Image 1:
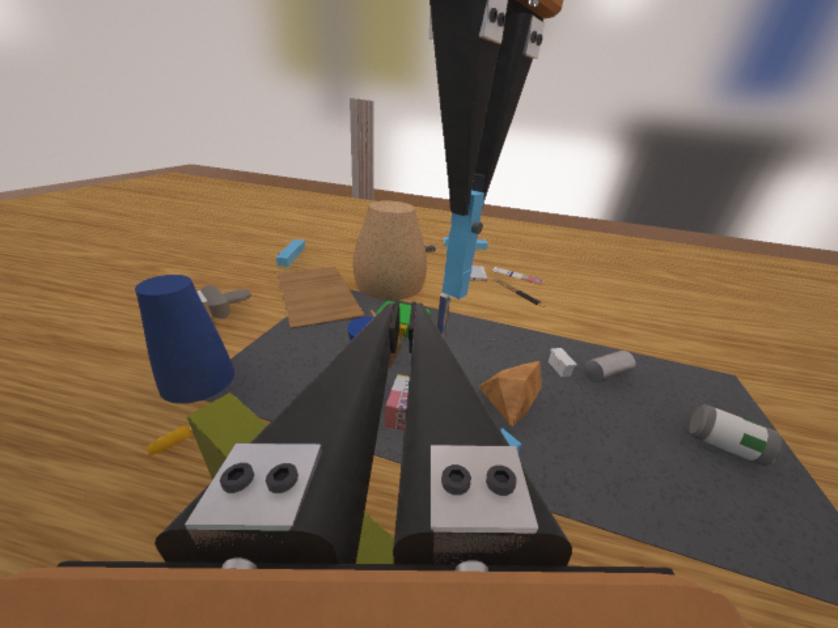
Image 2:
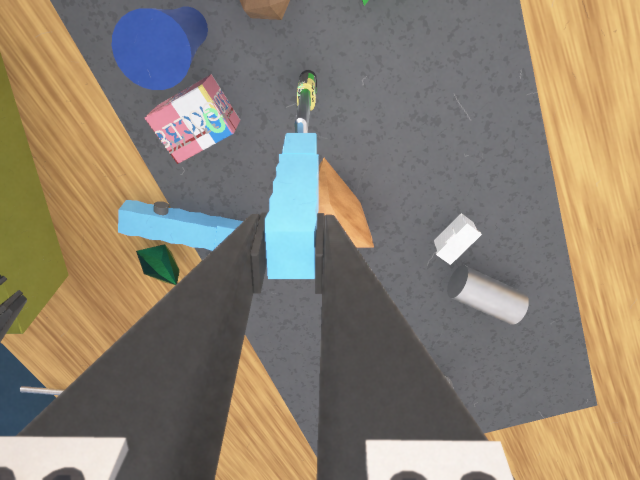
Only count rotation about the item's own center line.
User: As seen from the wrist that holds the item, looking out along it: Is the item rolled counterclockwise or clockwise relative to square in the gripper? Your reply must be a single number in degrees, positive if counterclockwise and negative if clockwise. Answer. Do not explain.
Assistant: 0
